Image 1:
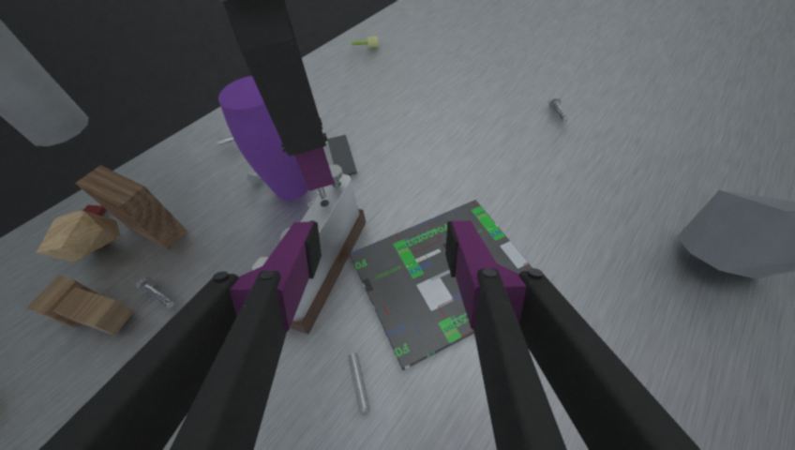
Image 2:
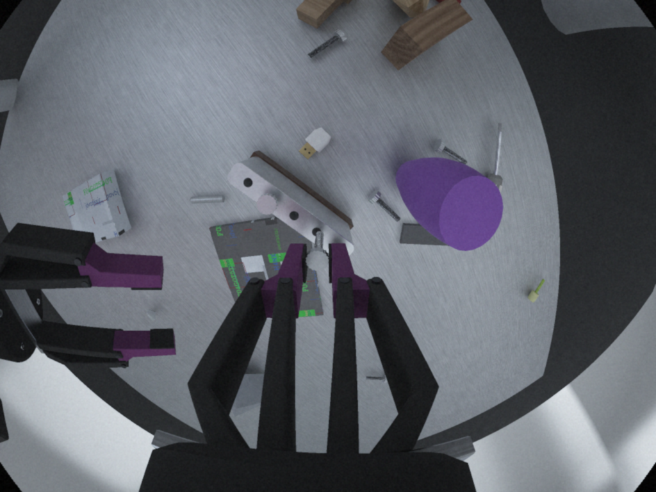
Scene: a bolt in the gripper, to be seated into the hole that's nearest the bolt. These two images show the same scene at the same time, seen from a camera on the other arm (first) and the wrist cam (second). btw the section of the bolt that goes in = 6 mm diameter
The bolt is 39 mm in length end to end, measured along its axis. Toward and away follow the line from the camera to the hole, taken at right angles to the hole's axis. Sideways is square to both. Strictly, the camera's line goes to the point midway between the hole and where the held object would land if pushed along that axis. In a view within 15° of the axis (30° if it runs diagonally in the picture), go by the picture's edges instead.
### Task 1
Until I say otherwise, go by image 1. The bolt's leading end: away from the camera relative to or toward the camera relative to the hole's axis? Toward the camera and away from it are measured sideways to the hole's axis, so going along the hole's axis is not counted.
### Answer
away
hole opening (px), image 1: [324, 203]
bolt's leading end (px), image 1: [322, 196]
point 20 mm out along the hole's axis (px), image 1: [318, 185]
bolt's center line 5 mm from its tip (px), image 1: [321, 192]
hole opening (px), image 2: [316, 232]
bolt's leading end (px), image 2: [319, 234]
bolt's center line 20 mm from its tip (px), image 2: [318, 246]
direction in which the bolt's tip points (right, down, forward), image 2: [0.01, -0.46, 0.89]
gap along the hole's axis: 4.9 mm
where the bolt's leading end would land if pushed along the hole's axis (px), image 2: [319, 232]
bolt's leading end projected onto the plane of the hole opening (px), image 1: [324, 200]
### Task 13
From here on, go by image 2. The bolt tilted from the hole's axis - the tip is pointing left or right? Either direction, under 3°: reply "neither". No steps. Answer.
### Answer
neither
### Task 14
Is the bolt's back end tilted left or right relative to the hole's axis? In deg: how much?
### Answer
1° left
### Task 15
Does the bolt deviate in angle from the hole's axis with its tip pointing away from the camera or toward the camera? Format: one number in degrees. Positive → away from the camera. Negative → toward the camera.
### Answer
-1
